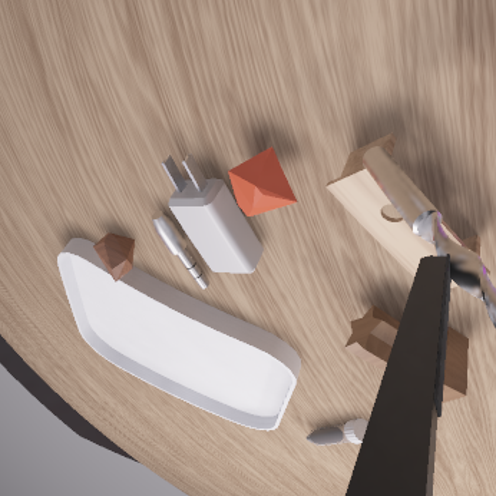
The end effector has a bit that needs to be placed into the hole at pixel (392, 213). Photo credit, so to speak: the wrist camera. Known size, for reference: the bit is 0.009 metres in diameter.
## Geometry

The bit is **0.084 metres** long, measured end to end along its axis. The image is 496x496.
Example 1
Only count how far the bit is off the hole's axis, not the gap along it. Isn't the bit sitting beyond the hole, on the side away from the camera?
No
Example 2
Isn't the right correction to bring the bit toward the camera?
No
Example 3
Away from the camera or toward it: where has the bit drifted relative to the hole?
Toward it
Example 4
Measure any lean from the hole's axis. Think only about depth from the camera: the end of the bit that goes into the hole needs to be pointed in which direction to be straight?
Toward the camera
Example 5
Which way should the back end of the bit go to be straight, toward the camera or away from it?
Away from the camera, by 14°.
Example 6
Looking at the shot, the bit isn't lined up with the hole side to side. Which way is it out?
Left
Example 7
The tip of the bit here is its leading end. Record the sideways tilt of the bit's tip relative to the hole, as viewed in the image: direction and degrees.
Left, 32°
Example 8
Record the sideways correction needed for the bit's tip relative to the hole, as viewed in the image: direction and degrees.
Right, 32°
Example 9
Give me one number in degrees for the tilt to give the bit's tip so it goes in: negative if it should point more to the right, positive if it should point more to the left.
-32°
